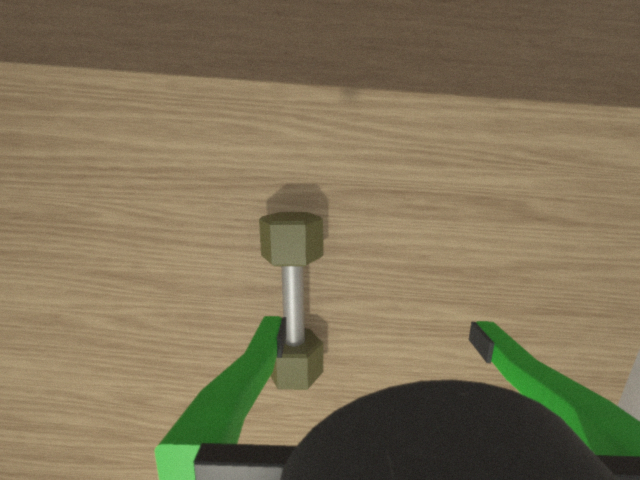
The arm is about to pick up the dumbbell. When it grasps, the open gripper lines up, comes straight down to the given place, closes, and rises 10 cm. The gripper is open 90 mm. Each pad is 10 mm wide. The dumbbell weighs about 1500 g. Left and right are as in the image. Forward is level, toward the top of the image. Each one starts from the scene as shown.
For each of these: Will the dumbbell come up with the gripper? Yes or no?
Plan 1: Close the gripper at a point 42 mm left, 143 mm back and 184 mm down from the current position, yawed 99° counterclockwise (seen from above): No
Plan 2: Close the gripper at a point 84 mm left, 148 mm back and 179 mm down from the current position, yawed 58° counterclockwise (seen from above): No
